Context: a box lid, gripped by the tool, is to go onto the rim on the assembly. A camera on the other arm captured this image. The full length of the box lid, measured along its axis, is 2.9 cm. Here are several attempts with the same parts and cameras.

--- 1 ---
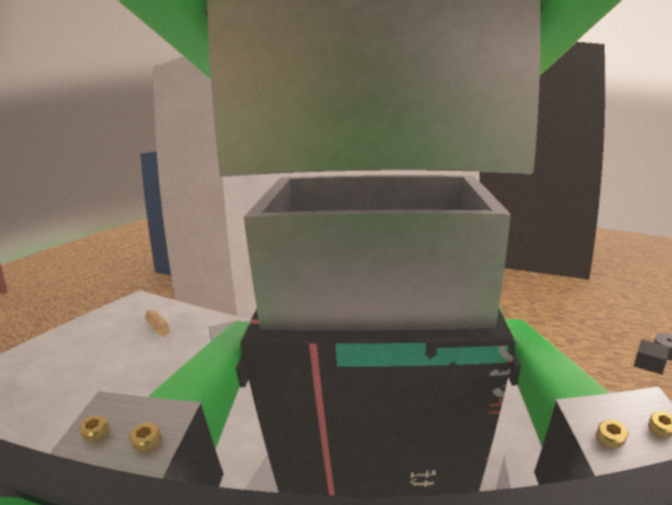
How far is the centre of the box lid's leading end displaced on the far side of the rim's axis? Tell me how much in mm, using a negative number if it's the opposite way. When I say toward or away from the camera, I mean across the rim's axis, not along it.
0.0

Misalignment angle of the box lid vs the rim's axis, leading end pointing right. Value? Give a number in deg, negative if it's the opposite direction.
0

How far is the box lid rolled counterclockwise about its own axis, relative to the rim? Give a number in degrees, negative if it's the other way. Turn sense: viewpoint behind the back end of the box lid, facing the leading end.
0

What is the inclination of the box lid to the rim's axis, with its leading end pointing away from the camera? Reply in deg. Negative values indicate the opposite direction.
0

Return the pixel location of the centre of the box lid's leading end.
(376, 152)

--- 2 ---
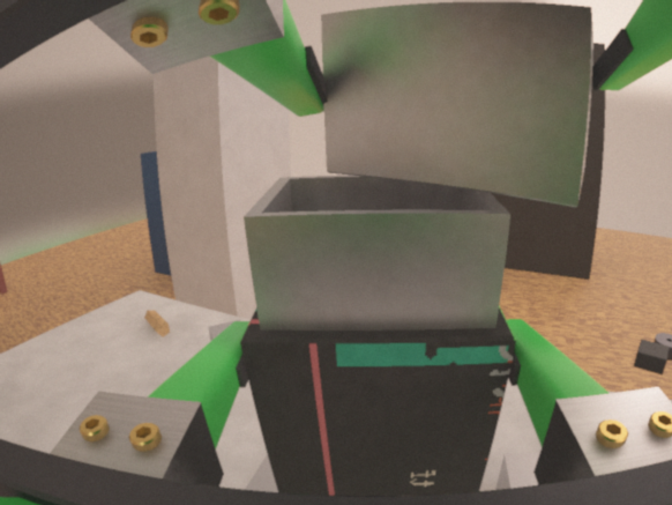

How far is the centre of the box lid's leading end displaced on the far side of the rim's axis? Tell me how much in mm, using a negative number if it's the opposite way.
+9.7

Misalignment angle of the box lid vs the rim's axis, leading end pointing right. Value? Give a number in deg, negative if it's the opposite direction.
0

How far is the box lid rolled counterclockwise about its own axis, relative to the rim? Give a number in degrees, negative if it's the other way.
-29

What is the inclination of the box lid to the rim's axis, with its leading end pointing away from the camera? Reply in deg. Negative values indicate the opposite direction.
0

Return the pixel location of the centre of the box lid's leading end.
(467, 169)

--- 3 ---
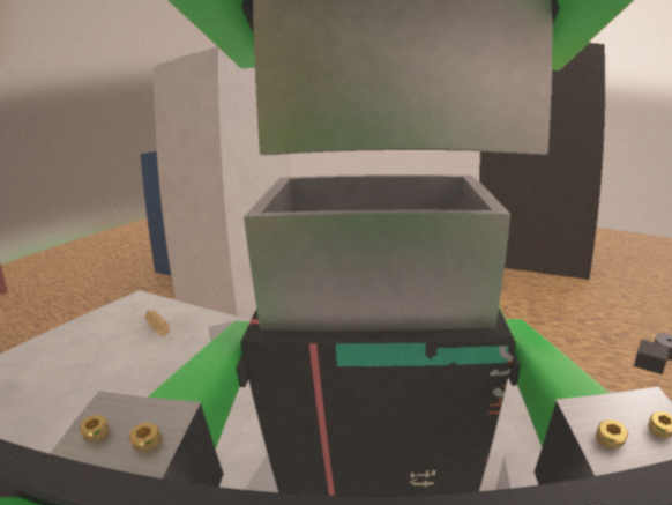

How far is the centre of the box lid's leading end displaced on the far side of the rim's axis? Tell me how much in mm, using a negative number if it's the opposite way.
+5.3

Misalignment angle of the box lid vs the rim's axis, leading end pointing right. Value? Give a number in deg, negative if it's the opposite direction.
0

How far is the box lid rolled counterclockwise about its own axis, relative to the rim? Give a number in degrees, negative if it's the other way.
+5

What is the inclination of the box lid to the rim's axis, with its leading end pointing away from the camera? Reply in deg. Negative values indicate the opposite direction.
-2

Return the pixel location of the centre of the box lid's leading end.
(397, 140)

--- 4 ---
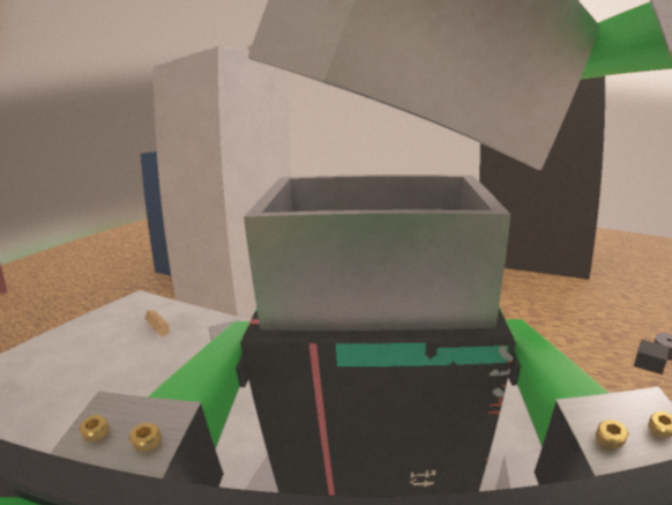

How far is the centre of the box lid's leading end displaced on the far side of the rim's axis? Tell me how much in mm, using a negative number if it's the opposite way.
-0.9

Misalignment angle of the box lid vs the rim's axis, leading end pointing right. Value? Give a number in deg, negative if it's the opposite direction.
-21

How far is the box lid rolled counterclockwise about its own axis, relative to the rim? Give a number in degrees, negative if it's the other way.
+33

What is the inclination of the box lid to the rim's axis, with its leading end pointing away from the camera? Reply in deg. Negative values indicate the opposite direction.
-2

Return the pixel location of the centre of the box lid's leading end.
(398, 108)
